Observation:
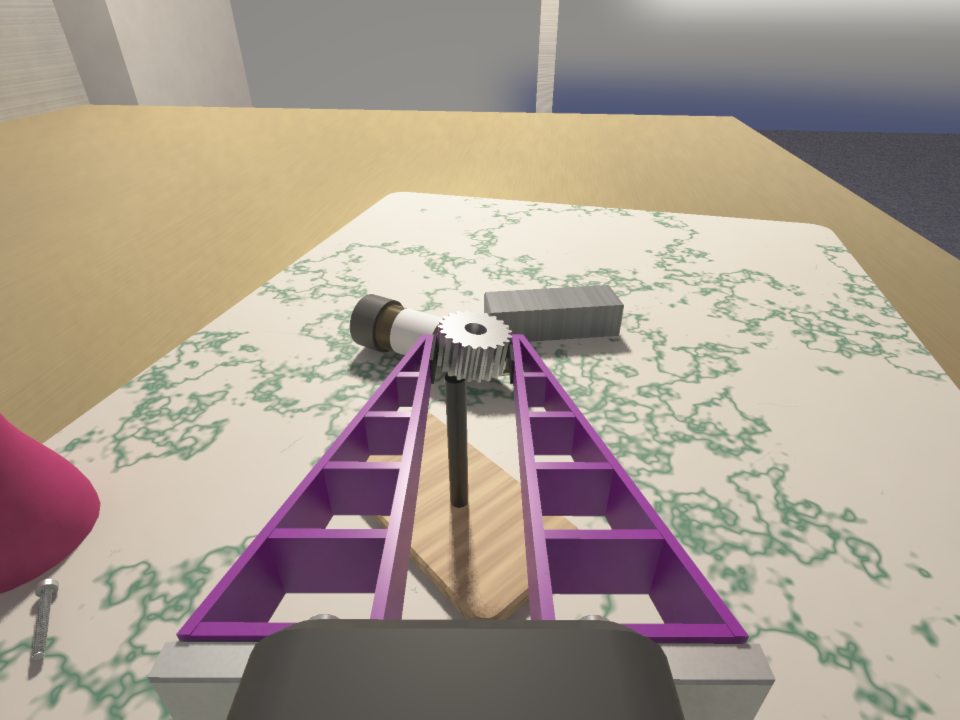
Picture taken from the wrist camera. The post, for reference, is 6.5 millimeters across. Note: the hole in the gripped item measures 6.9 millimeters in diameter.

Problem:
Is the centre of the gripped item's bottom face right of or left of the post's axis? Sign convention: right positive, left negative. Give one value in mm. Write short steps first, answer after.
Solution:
Bottom at [470, 361], post at [455, 377]
Gap along the axis ≈ 1.8 mm
Pushed straight on, it lands at [470, 365]
Its miss has a component of 15.1 px right
Scale that way ≈ 3.28 px/mm
Offset = 15.1 / 3.28 = 4.6 mm
Answer: 4.6
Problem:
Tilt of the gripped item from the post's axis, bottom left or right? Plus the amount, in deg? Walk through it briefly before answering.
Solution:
Bottom at [470, 361]
10 mm back along its center line: [474, 333]
If it were straight, that would be at [469, 333]
The difference has a component of 5.1 px right
At about 3.36 px/mm, that's 5.1 / 3.36 = 1.5 mm
Its top leans asin(1.5 / 10) = 9° that way, so its bottom points left
Answer: Left, 9°
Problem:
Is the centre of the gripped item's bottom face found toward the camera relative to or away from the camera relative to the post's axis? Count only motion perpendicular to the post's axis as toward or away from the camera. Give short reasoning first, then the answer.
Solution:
Bottom at [470, 361], post at [455, 377]
Gap along the axis ≈ 1.8 mm
Pushed straight on, it lands at [470, 365]
Its miss has a component of 11.0 px away from the camera
Scale that way ≈ 1.86 px/mm
Offset = 11.0 / 1.86 = 5.9 mm
Answer: Away
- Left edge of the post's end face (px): [444, 377]
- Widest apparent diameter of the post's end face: 22 px
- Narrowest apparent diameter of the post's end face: 12 px
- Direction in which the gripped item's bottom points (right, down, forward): [-0.15, 0.82, 0.55]
